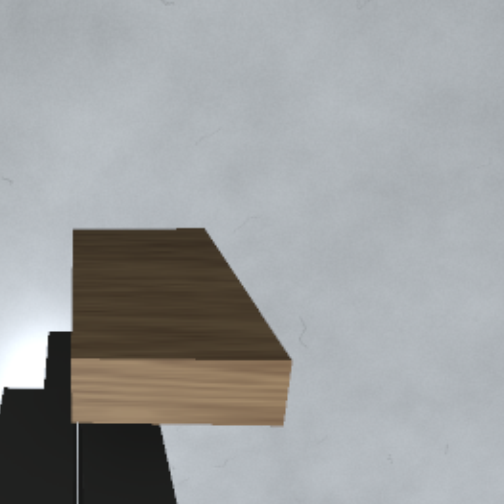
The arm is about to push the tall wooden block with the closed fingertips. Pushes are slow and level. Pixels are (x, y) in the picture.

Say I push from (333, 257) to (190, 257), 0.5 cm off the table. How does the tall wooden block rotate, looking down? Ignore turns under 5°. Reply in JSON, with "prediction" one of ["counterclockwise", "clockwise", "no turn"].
{"prediction": "no turn"}
